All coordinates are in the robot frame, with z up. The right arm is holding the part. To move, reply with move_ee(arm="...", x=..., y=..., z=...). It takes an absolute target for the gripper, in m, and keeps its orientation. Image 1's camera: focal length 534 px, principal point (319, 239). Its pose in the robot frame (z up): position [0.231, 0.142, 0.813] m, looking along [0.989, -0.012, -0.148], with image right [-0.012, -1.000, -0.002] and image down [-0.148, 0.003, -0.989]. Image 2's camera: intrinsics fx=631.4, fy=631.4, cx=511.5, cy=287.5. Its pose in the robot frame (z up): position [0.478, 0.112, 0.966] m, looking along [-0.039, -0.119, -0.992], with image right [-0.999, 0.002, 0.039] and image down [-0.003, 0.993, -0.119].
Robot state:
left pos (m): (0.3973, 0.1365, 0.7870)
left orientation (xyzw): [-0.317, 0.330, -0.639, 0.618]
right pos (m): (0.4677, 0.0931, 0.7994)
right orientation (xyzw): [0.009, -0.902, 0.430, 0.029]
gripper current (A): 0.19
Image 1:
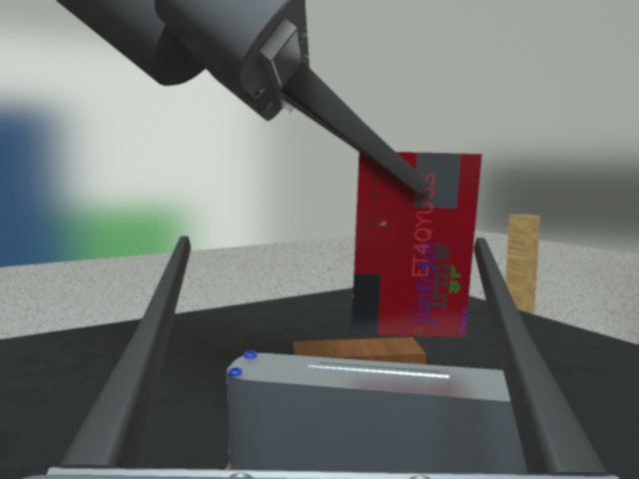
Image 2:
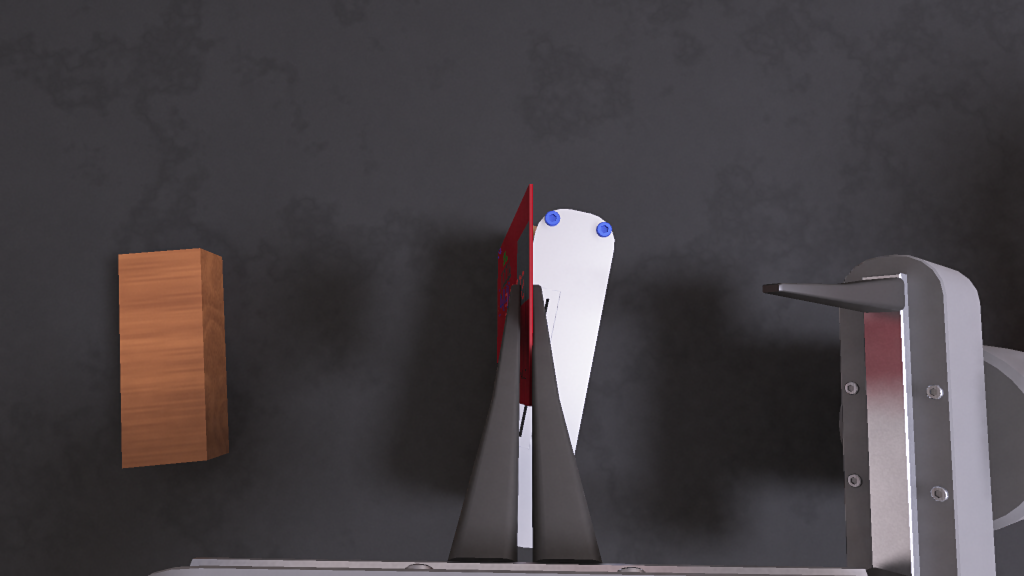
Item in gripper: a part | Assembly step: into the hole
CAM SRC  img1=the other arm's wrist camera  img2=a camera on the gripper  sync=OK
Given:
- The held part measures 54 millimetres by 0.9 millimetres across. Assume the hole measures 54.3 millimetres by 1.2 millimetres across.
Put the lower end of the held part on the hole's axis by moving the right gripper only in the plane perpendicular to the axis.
move_ee(arm="right", x=0.4537, y=0.1090, z=0.7994)
